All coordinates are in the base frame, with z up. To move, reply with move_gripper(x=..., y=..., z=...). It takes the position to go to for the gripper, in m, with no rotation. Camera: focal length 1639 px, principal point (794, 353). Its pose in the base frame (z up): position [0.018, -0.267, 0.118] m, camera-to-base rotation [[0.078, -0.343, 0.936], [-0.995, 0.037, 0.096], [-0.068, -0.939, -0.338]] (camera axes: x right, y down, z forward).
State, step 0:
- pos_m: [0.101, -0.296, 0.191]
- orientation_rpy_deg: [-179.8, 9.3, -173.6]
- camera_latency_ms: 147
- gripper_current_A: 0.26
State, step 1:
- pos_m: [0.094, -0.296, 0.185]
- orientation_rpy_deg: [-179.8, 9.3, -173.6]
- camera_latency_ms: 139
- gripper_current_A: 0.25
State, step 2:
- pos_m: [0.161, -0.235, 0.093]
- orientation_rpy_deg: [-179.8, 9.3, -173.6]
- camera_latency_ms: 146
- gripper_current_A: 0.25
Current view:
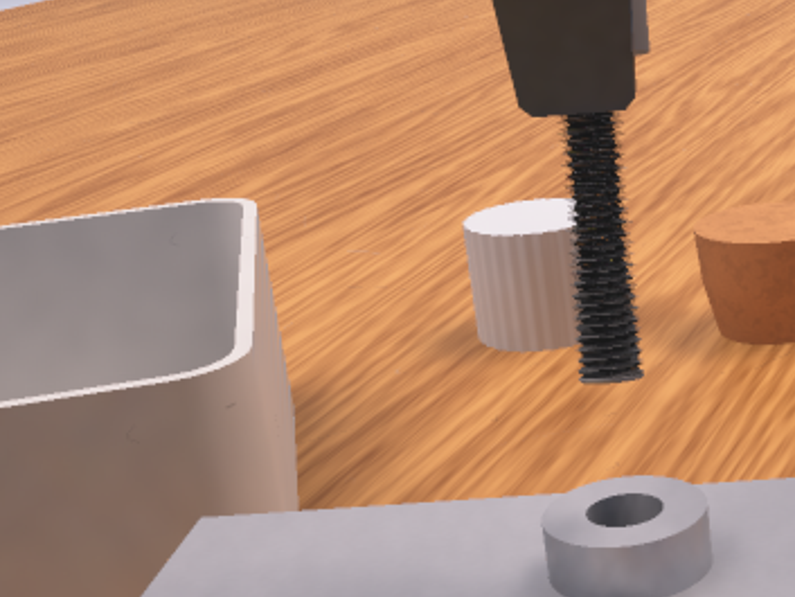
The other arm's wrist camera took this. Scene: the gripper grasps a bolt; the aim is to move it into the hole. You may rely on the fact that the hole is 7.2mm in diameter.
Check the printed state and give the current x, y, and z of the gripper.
[0.161, -0.235, 0.093]
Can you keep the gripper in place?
move_gripper(x=0.161, y=-0.235, z=0.093)
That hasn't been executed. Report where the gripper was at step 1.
[0.094, -0.296, 0.185]
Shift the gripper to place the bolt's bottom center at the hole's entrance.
move_gripper(x=0.161, y=-0.235, z=0.080)
